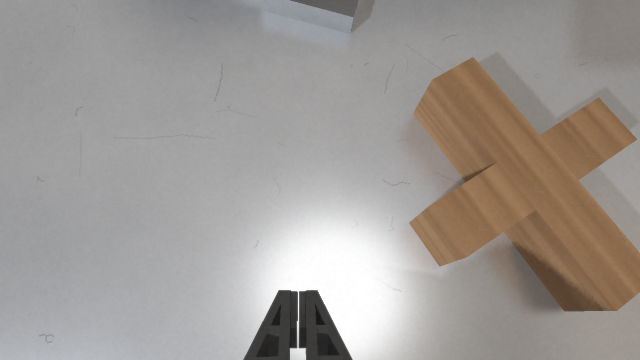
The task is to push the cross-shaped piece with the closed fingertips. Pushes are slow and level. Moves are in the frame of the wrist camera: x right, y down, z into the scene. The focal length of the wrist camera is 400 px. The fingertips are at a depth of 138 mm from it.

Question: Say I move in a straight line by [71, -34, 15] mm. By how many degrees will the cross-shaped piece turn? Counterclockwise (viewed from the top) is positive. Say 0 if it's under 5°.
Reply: 0

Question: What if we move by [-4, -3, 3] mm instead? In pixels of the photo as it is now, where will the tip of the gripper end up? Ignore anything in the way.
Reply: [286, 290]

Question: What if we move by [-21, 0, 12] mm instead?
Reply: [242, 291]

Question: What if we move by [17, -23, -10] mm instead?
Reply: [348, 238]

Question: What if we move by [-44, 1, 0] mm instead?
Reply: [171, 304]
